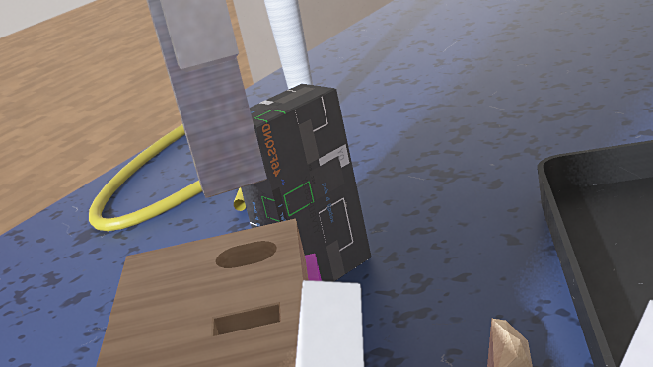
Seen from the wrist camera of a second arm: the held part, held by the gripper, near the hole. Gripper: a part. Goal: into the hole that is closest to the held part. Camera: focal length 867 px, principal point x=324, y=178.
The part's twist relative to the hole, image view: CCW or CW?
CCW
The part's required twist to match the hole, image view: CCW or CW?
CW
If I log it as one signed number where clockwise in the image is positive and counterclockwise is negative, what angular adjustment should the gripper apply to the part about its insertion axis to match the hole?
11°
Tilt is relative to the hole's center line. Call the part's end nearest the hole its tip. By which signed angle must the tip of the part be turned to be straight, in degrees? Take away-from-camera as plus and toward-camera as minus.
-3°
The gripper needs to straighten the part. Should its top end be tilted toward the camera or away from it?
away
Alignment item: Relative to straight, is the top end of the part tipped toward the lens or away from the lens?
The top end is tipped 3° toward the lens.
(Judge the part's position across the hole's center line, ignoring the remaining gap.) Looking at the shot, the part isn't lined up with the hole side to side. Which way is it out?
Right
